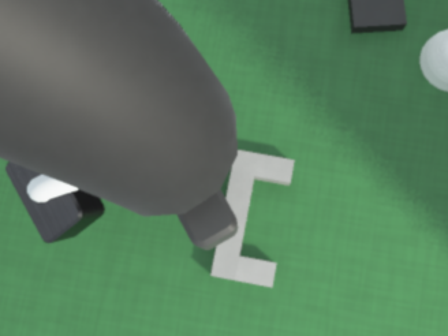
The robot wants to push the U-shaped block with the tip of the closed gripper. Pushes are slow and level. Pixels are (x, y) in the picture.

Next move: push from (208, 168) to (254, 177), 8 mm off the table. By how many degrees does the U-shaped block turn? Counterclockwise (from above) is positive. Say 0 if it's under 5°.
-22
